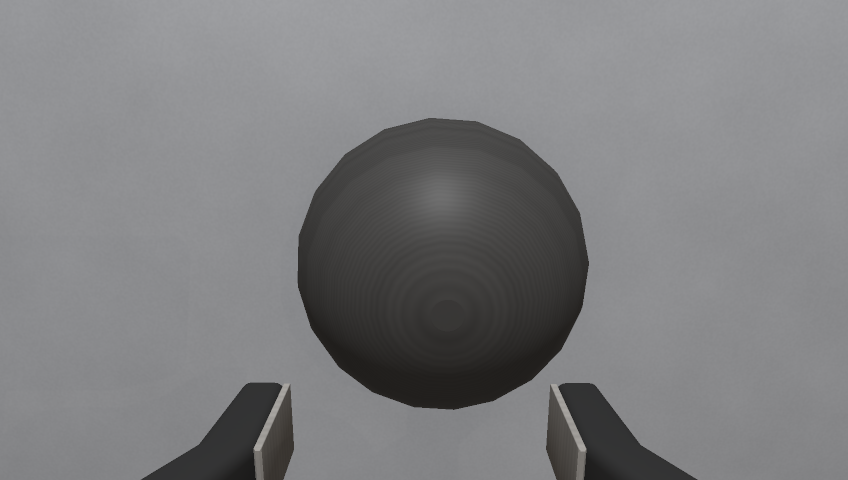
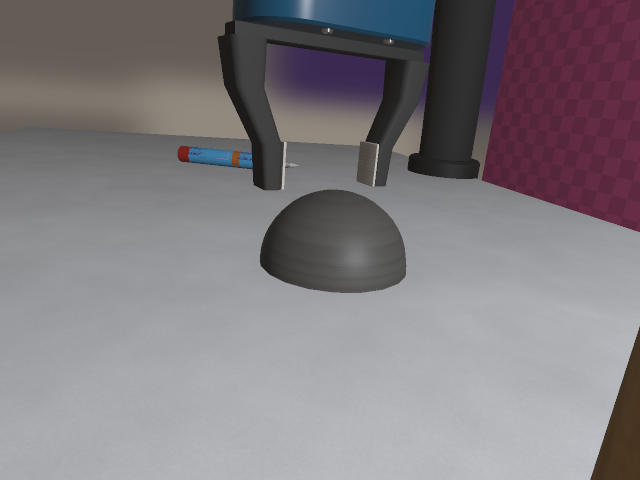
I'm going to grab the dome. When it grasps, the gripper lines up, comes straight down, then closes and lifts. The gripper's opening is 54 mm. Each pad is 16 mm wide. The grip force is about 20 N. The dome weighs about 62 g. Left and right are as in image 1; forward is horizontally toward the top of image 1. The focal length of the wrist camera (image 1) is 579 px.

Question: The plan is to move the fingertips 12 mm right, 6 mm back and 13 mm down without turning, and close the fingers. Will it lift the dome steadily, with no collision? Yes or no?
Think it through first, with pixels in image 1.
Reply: Open fingertips: (355, 409) and (584, 409)
Their height above the table: 22 mm
Way in: clear.
The fingers overlap it by 8 mm from their tips.
They meet a corner or a slope.
That's too steep for friction to hold.
Answer: No

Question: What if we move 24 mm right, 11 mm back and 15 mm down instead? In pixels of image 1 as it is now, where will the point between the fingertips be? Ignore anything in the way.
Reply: (520, 422)

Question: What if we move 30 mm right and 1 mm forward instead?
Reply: (563, 412)

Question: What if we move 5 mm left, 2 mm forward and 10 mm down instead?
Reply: (400, 382)

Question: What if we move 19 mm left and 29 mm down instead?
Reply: (346, 355)

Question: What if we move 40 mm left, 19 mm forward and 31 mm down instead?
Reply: (264, 284)
